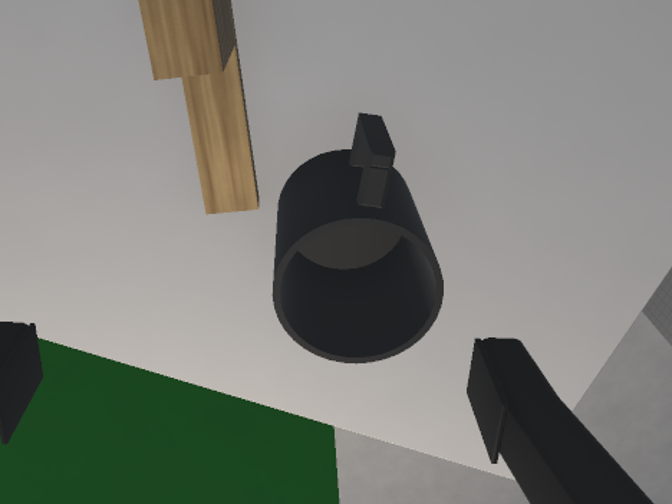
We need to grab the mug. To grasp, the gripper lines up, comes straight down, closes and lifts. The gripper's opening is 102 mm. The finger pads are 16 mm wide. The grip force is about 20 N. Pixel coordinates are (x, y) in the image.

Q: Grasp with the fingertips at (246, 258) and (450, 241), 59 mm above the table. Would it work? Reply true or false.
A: true
